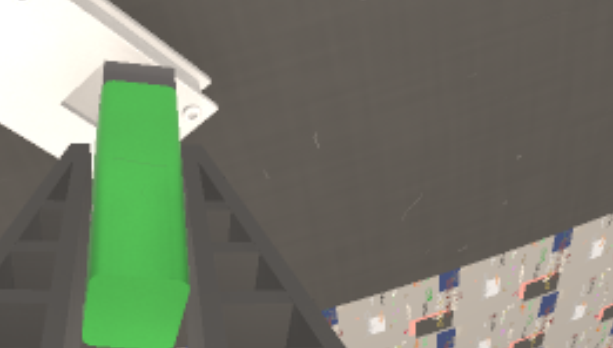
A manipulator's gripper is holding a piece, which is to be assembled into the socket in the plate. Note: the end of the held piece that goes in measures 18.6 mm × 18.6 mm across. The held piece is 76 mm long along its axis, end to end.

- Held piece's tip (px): (135,91)
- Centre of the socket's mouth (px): (107,100)
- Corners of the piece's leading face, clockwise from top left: (106,60), (172,67), (162,120), (99,114)
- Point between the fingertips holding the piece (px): (135,175)
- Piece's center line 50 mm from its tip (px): (134,221)
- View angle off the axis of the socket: 39°
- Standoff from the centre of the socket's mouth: 1 mm
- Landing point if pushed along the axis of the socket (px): (134,88)
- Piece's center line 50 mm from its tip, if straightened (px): (154,230)
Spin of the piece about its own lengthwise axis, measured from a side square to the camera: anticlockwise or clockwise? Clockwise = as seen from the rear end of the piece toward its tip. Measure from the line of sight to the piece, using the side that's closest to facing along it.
Clockwise
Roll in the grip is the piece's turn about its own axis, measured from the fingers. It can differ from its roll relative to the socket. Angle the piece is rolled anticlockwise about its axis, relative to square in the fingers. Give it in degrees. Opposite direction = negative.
-7
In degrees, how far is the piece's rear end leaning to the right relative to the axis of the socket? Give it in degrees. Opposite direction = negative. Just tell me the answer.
-5
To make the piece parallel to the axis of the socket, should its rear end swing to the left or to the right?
Right
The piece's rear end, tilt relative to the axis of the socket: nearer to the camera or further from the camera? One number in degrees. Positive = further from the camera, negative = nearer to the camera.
-4
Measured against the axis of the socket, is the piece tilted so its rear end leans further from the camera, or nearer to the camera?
Nearer
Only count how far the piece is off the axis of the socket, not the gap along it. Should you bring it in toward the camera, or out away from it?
Out away from it
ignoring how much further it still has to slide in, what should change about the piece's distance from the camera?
make it farther
